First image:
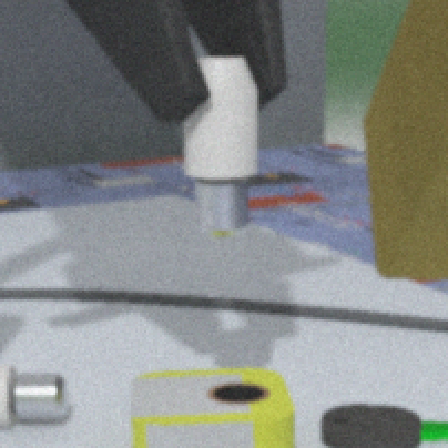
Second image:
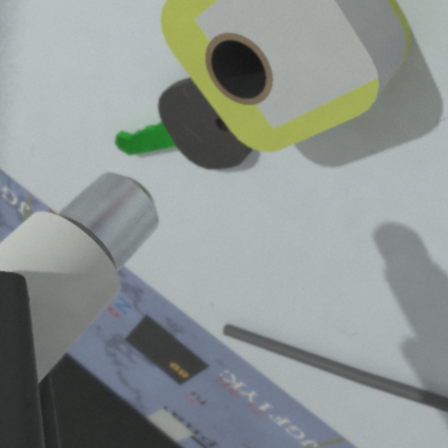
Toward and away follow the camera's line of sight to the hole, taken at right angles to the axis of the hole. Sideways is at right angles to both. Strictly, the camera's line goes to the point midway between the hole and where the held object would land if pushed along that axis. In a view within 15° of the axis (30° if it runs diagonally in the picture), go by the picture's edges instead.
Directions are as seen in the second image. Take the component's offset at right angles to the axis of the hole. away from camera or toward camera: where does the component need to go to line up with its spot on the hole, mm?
away from camera, 3 mm
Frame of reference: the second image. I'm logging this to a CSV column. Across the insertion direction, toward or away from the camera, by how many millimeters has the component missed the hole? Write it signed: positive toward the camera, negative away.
3
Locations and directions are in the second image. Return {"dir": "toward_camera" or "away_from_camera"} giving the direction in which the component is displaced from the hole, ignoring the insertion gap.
{"dir": "toward_camera"}
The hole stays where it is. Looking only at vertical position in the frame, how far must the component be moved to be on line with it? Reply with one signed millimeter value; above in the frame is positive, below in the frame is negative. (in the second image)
+3 mm
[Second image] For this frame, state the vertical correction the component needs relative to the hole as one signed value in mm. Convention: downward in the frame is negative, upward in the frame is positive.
+3 mm
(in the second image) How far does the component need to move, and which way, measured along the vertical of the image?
3 mm toward the top
